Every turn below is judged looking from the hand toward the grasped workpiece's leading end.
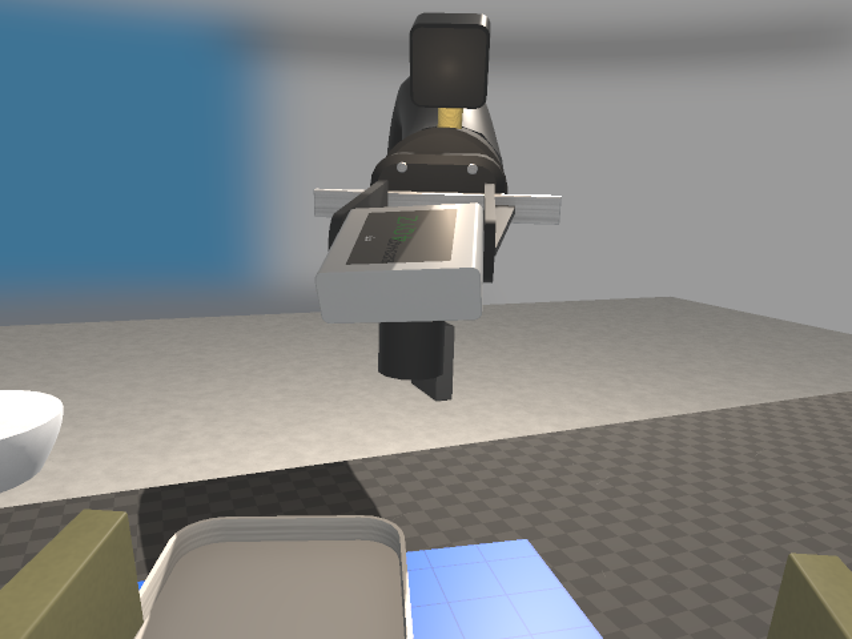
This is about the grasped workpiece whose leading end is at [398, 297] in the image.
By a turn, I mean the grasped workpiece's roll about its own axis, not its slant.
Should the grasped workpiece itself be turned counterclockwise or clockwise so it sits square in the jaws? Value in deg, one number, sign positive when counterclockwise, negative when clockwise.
+5
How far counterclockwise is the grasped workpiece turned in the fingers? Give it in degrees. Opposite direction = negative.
-5
